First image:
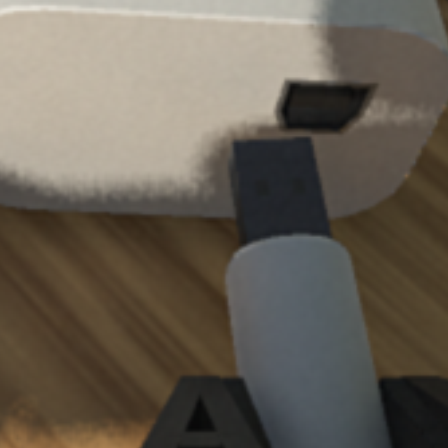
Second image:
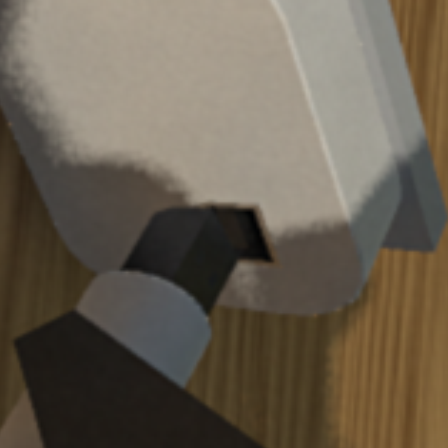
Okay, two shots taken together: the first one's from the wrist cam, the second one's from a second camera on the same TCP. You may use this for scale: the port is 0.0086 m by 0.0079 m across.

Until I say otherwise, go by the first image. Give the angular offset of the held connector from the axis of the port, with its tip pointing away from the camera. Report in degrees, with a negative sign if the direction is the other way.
-3.8

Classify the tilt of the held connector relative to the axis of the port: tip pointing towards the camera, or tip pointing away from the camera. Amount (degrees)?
Towards, 3.8°
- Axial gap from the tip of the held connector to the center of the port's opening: 7 mm
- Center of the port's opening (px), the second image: (229, 232)
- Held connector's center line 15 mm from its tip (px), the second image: (139, 326)

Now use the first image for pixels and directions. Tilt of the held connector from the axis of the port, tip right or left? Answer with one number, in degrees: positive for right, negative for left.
-1.9

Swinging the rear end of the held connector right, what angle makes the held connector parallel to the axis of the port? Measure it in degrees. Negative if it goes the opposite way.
-1.9

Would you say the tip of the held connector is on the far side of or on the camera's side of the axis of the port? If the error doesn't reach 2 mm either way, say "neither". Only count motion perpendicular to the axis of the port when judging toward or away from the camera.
Camera's side
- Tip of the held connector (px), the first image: (266, 156)
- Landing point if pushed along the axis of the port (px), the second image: (216, 190)
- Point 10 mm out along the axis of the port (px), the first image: (335, 186)
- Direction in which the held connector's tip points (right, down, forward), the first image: [-0.05, -0.78, 0.62]

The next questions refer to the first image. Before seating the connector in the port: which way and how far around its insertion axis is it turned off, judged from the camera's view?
counterclockwise 4.7°

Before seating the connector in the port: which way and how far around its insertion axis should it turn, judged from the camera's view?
clockwise 4.7°
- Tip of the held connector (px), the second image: (195, 230)
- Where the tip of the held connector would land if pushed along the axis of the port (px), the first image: (259, 102)
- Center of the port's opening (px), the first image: (321, 107)
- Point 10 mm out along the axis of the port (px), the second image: (198, 290)

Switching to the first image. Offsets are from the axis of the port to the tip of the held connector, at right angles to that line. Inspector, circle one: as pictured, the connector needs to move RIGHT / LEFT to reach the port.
Right

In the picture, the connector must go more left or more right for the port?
More right
